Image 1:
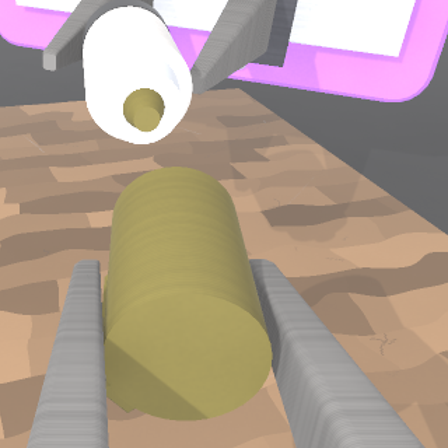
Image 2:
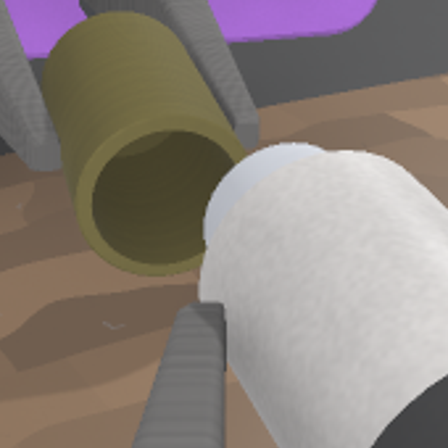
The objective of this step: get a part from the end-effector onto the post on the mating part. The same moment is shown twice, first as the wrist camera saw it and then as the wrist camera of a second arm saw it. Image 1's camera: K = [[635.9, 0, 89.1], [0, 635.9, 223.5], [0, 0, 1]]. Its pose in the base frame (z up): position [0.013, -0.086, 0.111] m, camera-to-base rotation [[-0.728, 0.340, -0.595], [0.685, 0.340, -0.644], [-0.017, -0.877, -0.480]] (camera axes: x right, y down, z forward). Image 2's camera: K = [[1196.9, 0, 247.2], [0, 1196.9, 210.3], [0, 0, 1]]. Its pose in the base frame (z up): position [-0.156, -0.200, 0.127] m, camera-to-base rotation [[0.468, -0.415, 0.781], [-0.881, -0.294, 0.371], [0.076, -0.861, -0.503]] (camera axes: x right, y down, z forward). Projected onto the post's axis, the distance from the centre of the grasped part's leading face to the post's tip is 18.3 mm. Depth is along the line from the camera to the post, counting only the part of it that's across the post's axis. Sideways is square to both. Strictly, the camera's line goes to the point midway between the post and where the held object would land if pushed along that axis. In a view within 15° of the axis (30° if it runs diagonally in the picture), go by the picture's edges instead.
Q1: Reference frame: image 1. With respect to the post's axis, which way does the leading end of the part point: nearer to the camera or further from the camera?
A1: Further
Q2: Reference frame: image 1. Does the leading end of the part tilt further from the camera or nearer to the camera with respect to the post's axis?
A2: Further
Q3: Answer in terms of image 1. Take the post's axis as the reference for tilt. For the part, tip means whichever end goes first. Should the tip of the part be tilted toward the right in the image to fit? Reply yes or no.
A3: no
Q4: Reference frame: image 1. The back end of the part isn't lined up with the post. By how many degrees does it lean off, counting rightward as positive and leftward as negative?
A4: -5°
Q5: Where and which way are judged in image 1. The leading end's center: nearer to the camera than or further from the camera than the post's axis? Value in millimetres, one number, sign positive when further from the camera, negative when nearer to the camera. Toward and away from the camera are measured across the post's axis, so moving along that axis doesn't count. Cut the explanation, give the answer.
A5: +10.6
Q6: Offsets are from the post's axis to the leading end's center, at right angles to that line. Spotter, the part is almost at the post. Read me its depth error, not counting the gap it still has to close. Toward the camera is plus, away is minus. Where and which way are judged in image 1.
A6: -10.6 mm
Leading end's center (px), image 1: [173, 221]
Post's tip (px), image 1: [146, 119]
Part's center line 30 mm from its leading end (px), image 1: [184, 346]
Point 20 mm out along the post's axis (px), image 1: [161, 169]
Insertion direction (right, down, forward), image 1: [-0.03, -0.51, 0.86]
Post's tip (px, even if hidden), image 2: [257, 187]
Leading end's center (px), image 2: [167, 199]
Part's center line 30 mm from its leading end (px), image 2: [120, 91]
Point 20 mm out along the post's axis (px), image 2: [189, 103]
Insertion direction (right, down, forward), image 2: [0.35, 0.46, -0.81]
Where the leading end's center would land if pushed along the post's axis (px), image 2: [224, 286]
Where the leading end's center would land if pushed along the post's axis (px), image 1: [159, 171]
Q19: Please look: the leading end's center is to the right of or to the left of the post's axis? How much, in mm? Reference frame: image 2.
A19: Left, 7.9 mm
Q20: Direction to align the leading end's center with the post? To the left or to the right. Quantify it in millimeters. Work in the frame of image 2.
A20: Right, 7.9 mm
